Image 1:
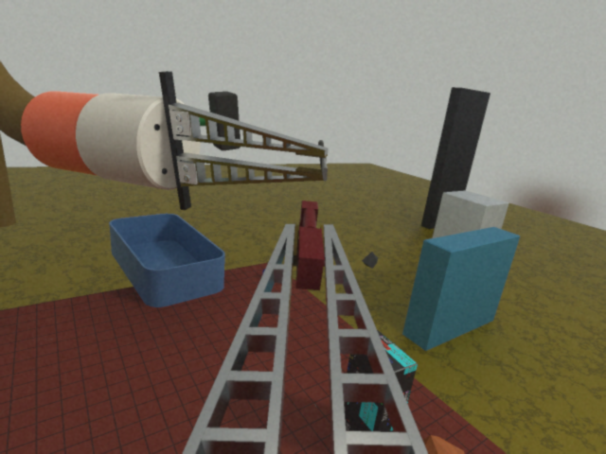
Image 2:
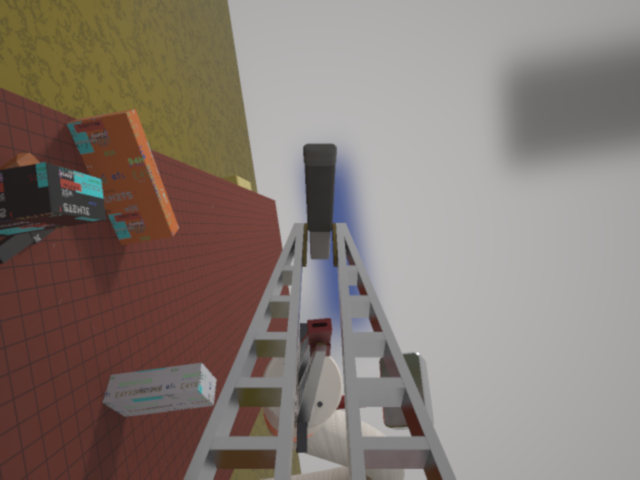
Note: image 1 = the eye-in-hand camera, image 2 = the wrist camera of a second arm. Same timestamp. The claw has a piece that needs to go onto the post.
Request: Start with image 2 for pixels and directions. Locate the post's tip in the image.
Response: [319, 257]

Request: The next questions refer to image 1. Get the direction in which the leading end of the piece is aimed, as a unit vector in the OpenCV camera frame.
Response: [0.00, -0.45, 0.89]

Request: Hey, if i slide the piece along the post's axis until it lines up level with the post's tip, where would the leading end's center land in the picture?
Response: [307, 174]

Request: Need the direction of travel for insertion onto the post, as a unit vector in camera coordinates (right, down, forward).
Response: [0.00, -0.45, 0.89]

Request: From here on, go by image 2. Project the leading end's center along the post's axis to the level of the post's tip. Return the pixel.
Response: [319, 279]

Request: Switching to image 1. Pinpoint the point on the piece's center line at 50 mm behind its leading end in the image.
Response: [309, 271]

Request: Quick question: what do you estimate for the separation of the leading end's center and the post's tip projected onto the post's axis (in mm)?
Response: 59 mm

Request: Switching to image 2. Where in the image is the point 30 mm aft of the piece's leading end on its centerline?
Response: [319, 340]

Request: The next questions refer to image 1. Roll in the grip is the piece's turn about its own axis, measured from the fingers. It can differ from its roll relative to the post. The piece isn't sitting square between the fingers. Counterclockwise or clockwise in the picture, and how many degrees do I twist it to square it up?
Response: Counterclockwise, 5°

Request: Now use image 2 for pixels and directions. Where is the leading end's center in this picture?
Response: [319, 324]

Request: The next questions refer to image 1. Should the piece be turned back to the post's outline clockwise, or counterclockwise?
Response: counterclockwise

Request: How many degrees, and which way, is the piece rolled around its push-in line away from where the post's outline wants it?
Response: 5° clockwise.

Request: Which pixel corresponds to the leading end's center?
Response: [308, 214]

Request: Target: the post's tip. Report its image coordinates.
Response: [325, 174]

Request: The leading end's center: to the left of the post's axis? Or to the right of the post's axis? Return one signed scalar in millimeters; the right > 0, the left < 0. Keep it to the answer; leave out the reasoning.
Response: -11

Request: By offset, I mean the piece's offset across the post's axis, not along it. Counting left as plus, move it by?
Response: -11 mm

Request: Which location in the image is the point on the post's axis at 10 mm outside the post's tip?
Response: [326, 179]

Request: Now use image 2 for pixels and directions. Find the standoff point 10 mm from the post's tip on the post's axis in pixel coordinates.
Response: [319, 267]
